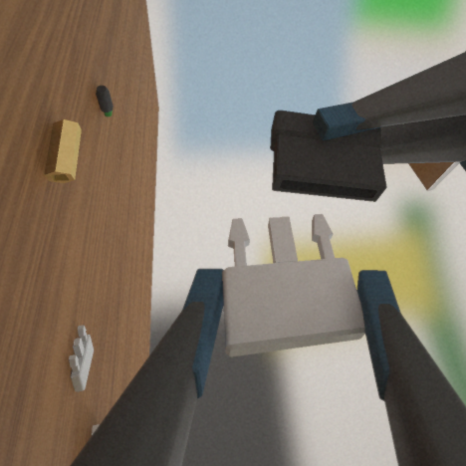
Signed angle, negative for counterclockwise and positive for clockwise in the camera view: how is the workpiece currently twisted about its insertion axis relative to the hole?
-2°

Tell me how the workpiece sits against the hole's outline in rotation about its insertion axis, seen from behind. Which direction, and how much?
Counterclockwise, 2 degrees

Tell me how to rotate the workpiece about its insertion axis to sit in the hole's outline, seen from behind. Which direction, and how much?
Clockwise, 2 degrees

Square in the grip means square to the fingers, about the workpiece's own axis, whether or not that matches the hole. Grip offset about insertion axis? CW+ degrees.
+8°

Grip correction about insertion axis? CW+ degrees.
-8°

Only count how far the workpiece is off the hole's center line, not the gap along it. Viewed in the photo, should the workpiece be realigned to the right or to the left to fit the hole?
Right

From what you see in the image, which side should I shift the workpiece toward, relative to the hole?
The right

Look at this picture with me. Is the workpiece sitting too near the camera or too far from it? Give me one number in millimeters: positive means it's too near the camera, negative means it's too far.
+3.1 mm

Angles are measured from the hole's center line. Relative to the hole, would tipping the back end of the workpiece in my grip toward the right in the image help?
No

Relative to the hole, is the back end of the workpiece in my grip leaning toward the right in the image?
Yes

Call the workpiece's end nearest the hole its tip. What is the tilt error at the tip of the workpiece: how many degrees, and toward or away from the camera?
6° away from the camera

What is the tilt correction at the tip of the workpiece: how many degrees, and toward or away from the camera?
6° toward the camera

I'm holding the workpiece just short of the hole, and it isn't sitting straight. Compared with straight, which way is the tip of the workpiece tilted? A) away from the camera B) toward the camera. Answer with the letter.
A
